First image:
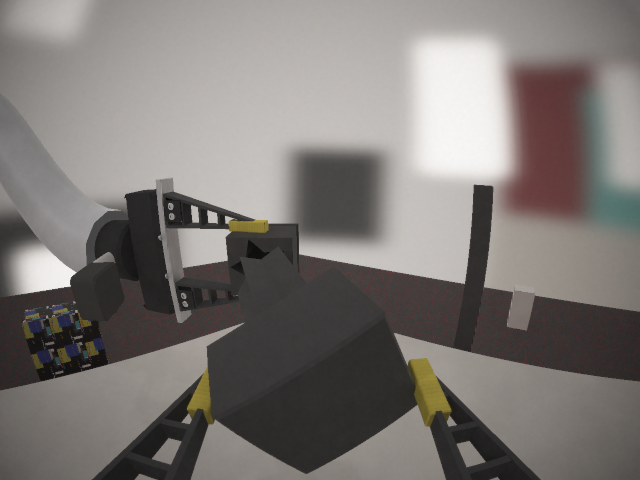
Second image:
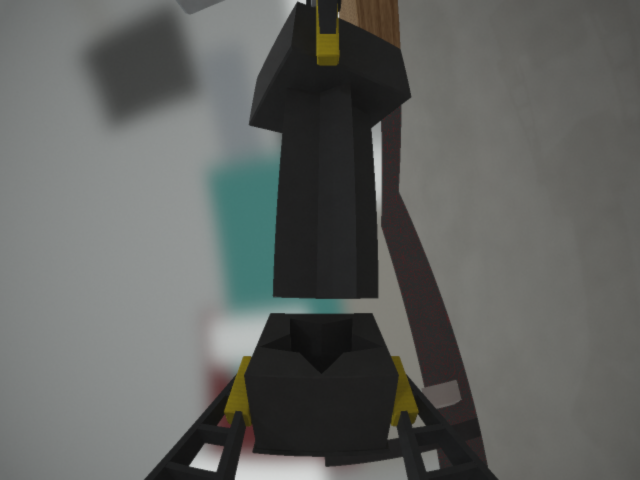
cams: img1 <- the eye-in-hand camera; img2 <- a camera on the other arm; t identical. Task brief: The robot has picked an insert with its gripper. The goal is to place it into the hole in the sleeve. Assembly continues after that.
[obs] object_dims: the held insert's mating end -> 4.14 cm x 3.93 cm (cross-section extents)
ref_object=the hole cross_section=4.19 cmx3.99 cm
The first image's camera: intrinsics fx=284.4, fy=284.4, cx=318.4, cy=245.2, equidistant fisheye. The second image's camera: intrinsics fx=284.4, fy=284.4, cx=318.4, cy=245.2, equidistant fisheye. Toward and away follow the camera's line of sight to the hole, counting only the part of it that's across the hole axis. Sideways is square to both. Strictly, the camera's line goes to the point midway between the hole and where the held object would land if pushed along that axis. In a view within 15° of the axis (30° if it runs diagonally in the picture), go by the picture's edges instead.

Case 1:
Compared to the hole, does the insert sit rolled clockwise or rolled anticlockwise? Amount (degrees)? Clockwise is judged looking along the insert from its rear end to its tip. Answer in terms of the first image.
27° anticlockwise
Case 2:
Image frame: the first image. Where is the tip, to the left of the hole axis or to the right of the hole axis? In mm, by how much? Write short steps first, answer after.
Tip at (265,275), hole at (259,268)
Gap along the axis ≈ 13.3 mm
Pushed straight in, it lands at (268,268)
Its miss has a component of 7.9 px to the right
Scale that way ≈ 1.43 px/mm
Offset = 7.9 / 1.43 = 5.5 mm
Answer: 5.5 mm right
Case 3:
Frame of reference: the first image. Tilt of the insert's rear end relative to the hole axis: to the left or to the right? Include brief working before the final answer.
Tip at (265,275)
50 mm back along its center line: (283,314)
If it were straight, that would be at (247,315)
The difference has a component of 32.7 px to the right
At about 2.01 px/mm, that's 32.7 / 2.01 = 16.3 mm
Its rear end leans asin(16.3 / 50) = 19° that way, so its tip points to the left
Answer: right
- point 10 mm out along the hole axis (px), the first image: (256,273)
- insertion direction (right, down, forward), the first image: [0.01, -0.30, 0.95]
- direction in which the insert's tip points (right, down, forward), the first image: [-0.35, -0.30, 0.89]
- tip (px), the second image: (321,298)
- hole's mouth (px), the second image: (321,338)
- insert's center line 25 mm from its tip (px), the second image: (322,230)
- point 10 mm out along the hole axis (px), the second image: (321,313)
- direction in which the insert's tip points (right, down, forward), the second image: [-0.02, 0.98, -0.20]
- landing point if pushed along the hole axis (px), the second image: (321,331)
